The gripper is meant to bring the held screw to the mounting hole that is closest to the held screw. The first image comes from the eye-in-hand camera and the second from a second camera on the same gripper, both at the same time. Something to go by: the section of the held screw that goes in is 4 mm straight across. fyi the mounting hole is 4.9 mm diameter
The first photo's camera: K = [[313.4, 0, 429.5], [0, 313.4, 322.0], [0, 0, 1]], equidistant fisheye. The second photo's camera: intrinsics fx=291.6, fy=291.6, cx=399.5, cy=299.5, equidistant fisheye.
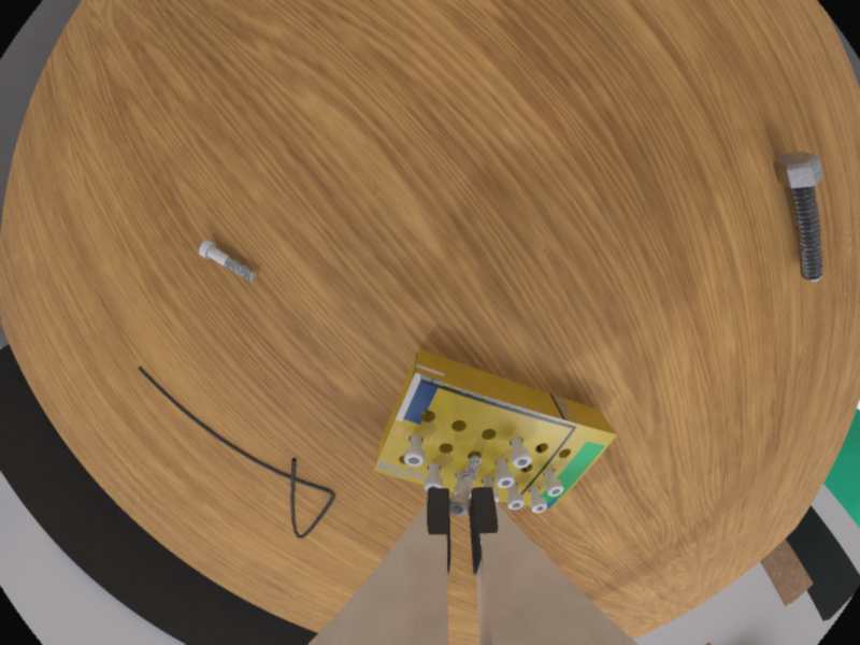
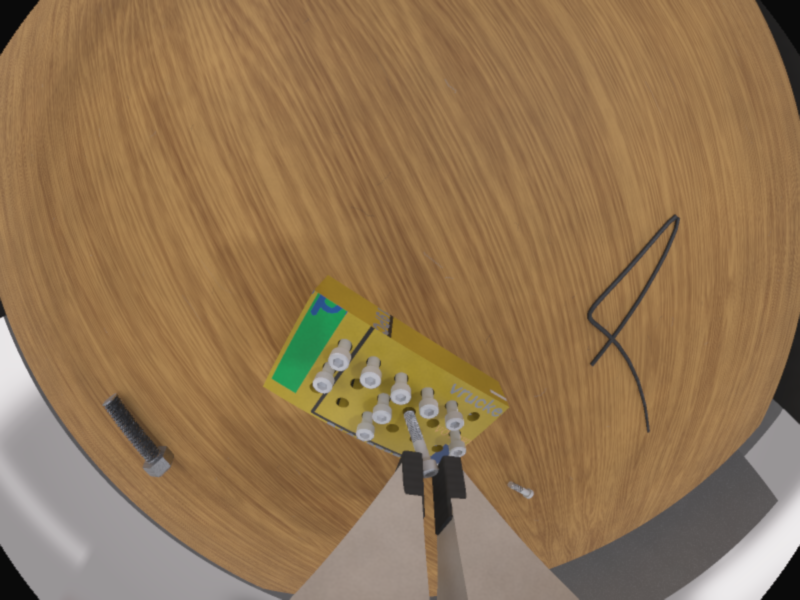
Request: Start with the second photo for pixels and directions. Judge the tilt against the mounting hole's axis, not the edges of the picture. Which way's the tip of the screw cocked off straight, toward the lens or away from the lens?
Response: Toward
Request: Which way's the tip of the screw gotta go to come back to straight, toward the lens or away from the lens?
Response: Away
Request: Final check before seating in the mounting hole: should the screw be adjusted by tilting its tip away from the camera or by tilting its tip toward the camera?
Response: It should be adjusted by tilting its tip 11° away from the camera.
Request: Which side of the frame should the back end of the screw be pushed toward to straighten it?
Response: Left
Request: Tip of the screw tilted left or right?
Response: Left
